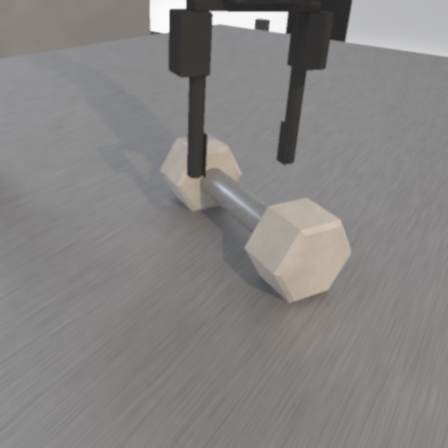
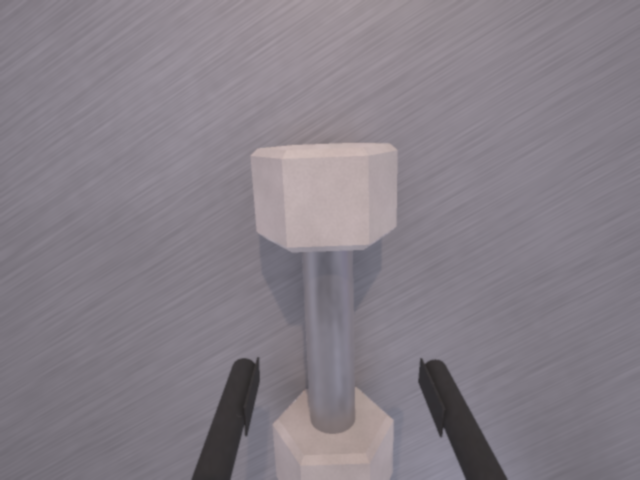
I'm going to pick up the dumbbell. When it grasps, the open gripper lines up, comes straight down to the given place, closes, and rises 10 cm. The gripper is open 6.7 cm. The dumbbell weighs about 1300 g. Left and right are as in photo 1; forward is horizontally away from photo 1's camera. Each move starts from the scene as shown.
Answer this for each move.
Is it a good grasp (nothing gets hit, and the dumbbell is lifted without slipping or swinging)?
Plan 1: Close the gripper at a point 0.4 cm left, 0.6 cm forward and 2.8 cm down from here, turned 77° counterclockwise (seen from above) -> No.
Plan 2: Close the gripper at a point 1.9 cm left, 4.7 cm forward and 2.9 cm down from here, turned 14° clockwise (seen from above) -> No.
